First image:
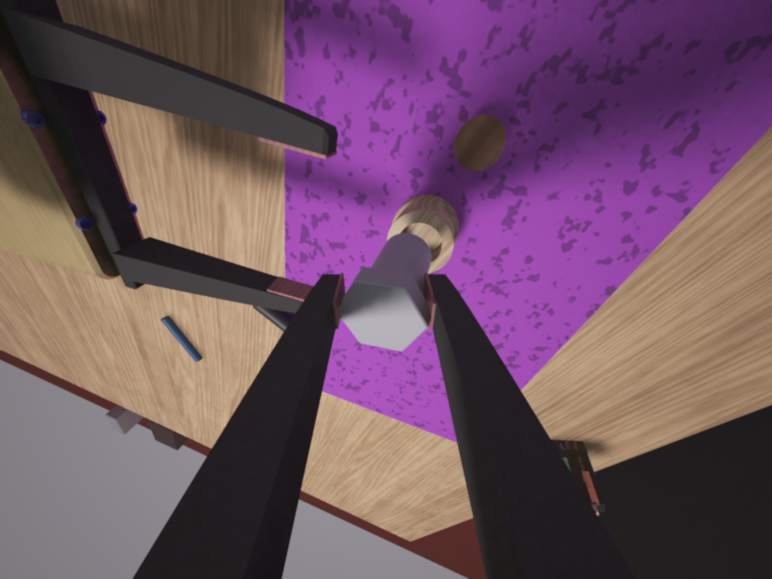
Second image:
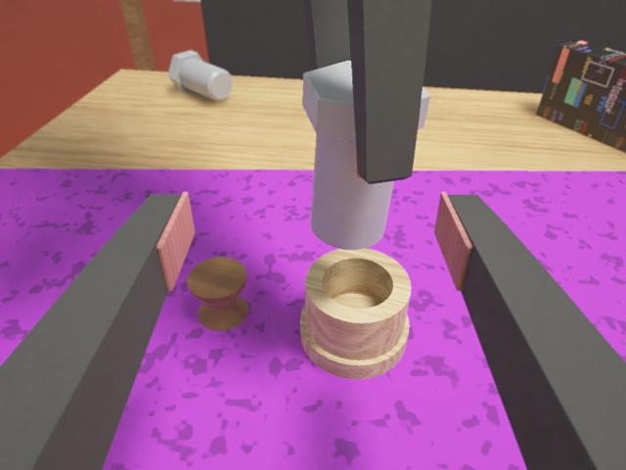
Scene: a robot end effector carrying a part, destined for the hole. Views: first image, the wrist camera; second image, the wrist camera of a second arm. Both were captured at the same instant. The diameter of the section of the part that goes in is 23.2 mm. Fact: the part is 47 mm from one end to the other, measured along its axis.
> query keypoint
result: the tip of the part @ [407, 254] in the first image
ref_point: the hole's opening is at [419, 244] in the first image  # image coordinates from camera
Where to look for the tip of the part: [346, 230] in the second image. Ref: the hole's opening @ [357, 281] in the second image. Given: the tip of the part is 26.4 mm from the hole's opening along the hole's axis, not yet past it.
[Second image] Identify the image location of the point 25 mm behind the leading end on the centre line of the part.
[355, 160]
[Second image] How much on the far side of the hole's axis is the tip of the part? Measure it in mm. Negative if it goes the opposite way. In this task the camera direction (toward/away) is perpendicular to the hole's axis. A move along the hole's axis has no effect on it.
-4.1
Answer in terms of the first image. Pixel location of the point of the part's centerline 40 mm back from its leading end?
[385, 305]
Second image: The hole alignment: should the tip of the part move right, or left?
Right
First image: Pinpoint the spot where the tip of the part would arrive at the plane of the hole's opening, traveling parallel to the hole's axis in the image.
[416, 234]
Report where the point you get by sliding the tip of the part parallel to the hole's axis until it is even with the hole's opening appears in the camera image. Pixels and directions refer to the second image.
[343, 289]
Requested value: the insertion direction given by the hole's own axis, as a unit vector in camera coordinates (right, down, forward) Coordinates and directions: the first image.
[0.25, -0.54, 0.80]
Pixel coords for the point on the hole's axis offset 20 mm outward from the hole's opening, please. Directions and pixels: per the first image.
[413, 260]
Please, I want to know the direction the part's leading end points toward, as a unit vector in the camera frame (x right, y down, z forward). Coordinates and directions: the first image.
[0.27, -0.58, 0.77]
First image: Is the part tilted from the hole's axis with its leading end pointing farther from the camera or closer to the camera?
Closer
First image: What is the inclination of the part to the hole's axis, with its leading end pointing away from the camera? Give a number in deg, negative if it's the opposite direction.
-3
